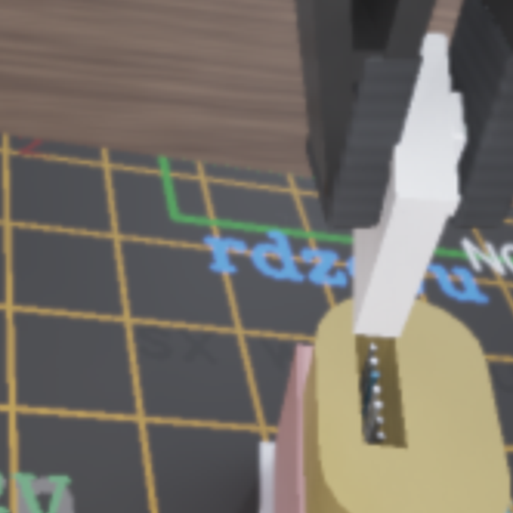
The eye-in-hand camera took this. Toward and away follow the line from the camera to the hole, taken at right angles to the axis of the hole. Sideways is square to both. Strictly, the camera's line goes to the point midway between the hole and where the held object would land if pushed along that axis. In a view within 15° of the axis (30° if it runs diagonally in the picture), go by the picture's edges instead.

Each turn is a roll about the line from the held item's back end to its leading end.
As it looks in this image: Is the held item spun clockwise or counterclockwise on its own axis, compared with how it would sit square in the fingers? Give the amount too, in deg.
8.8° clockwise
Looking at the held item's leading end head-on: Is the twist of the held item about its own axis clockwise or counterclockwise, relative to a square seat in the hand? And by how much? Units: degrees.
8.8° counterclockwise
